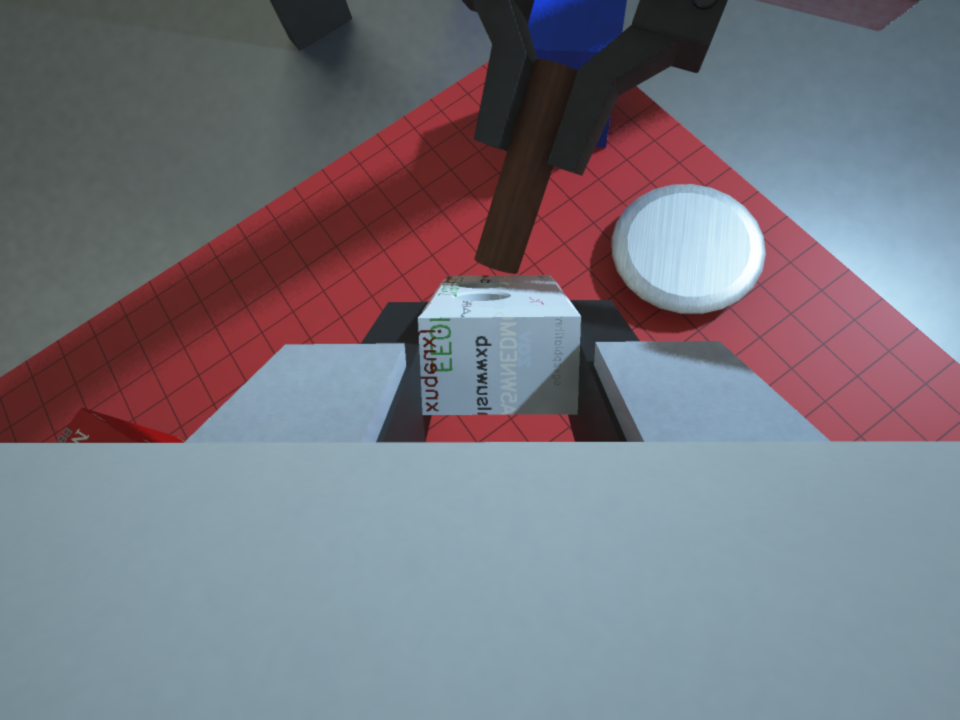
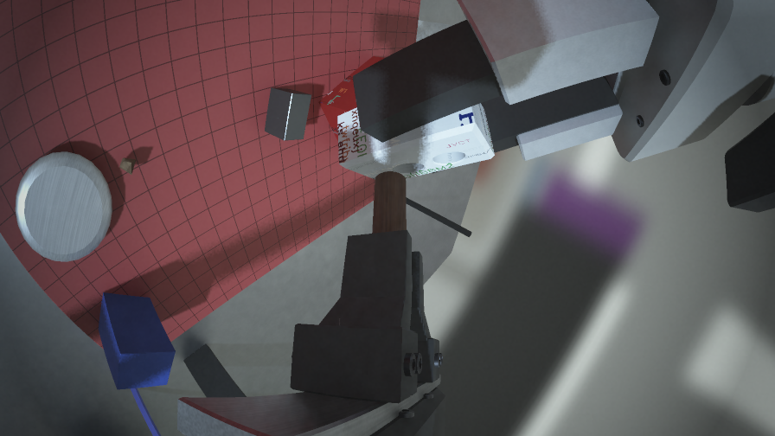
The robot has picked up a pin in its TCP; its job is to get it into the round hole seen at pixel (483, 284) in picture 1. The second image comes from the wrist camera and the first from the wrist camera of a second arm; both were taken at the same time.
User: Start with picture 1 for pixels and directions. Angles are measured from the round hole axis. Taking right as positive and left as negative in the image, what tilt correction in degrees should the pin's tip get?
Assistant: 18°
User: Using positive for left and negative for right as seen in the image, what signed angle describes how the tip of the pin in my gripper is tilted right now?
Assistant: 18°
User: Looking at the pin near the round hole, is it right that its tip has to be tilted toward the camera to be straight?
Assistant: Yes
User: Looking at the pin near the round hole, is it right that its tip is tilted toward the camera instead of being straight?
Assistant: No
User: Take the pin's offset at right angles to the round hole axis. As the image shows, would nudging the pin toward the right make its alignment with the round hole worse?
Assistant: Yes
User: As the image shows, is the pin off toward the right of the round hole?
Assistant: Yes
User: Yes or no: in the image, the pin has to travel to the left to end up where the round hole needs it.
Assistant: Yes
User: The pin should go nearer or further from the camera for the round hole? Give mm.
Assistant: Nearer, 7.0 mm.
